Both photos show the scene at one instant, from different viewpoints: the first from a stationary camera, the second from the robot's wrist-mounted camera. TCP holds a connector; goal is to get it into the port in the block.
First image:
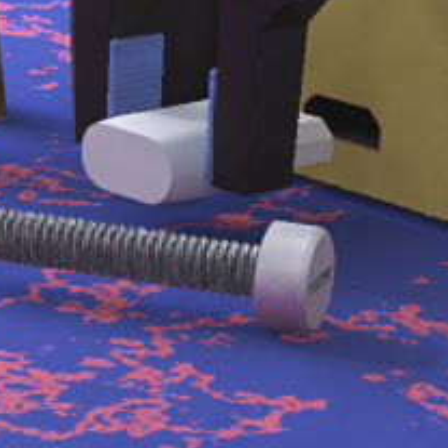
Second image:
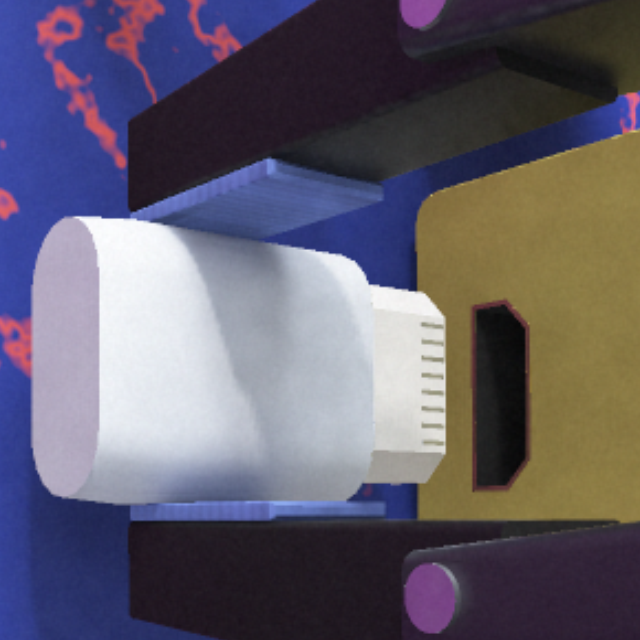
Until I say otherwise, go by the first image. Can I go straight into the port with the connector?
Yes. It's lined up and straight, so guide it straight in.
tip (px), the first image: (295, 129)
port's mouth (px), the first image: (341, 119)
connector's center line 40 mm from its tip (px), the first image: (147, 158)
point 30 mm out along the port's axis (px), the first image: (234, 141)
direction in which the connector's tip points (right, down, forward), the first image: [0.73, -0.15, 0.66]
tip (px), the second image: (422, 388)
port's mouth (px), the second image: (500, 395)
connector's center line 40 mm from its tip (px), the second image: (117, 361)
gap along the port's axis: 13 mm
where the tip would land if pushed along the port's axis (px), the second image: (500, 395)
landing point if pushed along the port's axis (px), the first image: (341, 119)
